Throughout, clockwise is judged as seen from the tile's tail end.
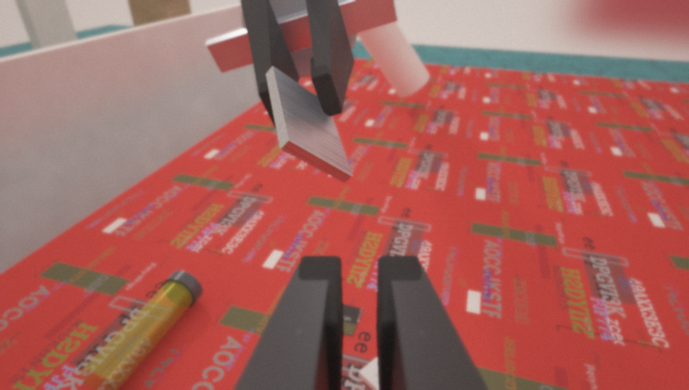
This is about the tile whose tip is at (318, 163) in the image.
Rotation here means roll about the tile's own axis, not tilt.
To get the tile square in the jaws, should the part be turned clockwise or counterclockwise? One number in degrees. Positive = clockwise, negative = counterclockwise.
-30.7

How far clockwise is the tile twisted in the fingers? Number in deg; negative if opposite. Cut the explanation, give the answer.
30.7
